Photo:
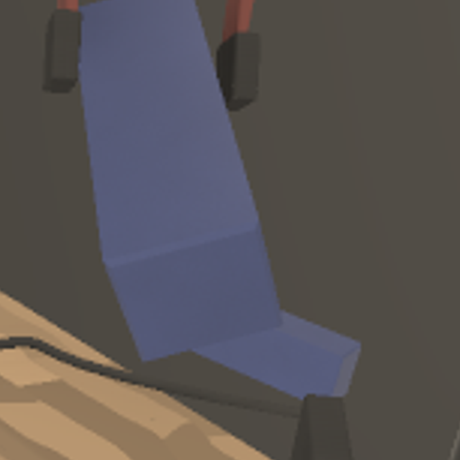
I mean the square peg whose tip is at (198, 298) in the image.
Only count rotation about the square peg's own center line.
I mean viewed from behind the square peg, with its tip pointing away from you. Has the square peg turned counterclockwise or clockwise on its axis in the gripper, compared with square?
clockwise
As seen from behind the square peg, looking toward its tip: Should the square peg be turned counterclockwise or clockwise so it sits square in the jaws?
counterclockwise
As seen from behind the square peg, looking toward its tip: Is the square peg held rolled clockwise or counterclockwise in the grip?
clockwise
